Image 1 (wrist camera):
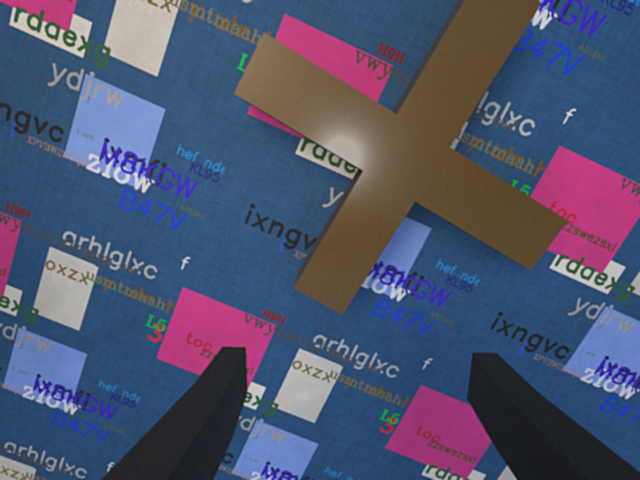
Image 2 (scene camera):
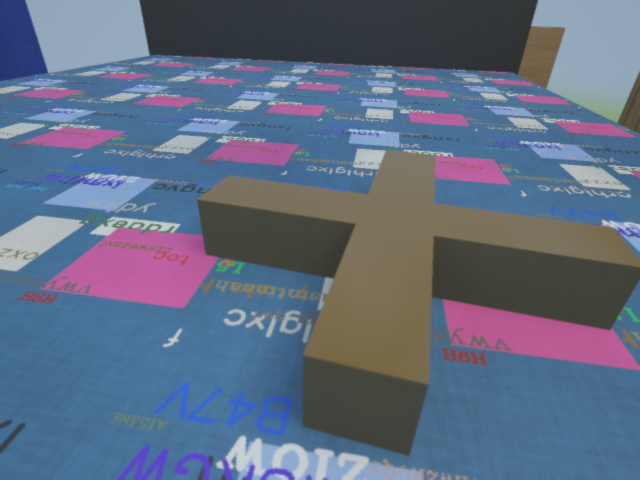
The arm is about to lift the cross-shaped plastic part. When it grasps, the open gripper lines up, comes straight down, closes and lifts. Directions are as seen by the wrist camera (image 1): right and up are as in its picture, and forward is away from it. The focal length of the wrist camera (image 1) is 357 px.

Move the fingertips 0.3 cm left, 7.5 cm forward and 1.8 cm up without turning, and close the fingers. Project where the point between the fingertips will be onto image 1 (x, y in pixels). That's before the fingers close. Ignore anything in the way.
(336, 282)

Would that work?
No

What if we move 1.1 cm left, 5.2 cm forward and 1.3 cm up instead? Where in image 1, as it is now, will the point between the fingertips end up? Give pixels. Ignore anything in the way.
(321, 299)

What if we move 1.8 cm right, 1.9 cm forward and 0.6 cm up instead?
(403, 334)

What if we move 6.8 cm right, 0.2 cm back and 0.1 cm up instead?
(594, 371)

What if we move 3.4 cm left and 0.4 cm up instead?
(241, 359)

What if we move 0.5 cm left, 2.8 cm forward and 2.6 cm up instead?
(337, 275)

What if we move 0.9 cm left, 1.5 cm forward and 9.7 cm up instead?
(326, 68)
